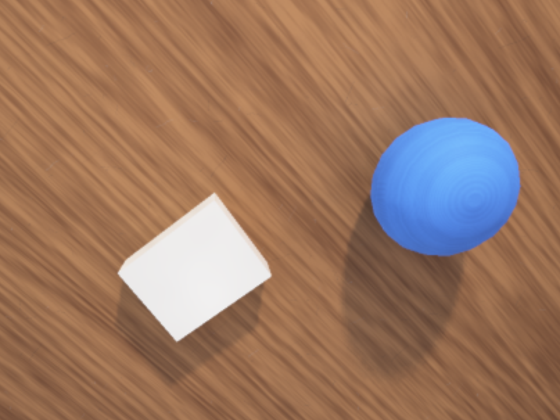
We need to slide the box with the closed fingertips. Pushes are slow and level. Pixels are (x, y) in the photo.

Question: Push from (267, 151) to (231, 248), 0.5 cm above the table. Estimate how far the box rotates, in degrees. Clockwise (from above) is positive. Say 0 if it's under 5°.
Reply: 11
